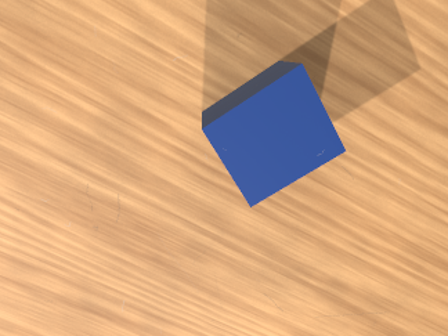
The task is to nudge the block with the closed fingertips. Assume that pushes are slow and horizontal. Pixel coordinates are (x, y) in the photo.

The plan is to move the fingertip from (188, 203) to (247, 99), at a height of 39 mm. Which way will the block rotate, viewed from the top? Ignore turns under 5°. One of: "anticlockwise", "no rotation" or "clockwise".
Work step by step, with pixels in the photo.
In the photo, it goes mostly up.
The center of mass is at (265, 129). Projected to the push's height, it's at (269, 133).
The push's line passes left of the center of mass.
Pushing up, left of the center of mass, turns it clockwise.
Answer: clockwise
